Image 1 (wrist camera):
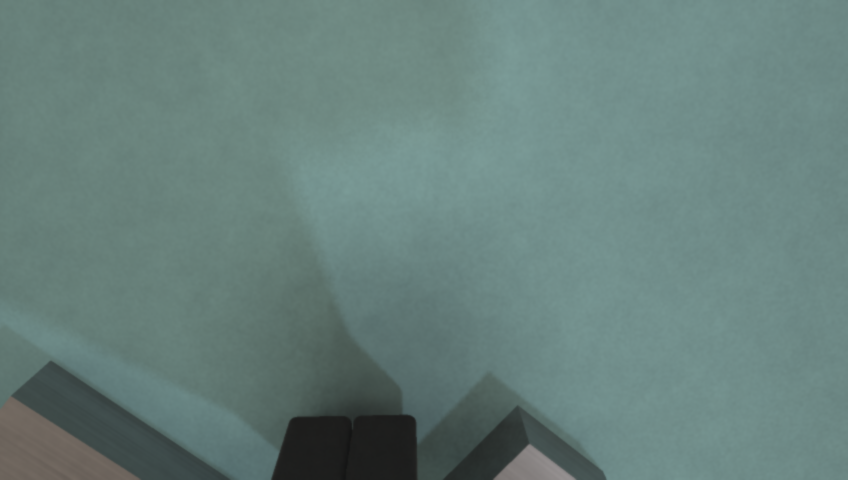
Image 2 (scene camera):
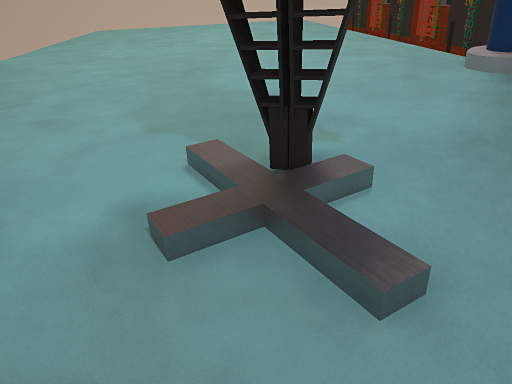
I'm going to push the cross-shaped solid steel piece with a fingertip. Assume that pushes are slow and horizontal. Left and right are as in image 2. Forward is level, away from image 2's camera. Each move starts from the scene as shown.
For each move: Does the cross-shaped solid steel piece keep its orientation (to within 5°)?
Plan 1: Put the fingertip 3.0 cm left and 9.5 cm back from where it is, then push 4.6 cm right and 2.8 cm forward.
No
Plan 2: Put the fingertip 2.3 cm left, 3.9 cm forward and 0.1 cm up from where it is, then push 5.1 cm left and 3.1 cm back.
No
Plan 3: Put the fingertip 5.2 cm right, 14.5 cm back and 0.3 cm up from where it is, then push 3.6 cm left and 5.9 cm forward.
Yes
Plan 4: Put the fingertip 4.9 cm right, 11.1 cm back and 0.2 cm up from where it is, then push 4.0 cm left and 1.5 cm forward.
No
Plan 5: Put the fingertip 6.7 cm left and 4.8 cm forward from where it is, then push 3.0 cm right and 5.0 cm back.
Yes
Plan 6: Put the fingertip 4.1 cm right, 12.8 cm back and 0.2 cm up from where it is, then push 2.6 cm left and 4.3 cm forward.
Yes
